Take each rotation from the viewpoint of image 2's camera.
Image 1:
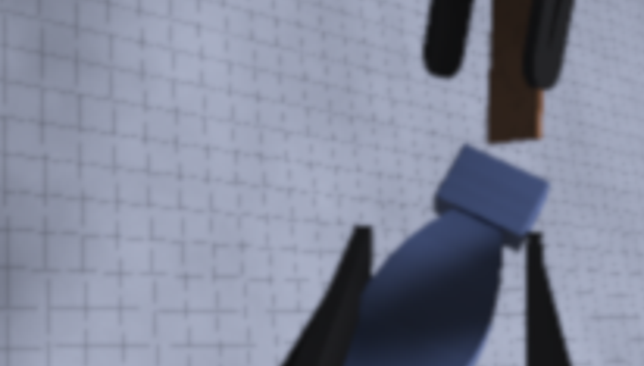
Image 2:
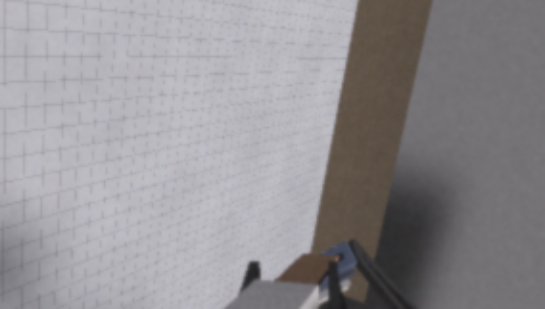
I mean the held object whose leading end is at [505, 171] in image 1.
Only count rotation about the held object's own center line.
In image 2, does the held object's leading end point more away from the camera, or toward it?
Toward
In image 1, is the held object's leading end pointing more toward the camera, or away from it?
Away
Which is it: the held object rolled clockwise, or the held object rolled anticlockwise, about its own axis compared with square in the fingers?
Anticlockwise
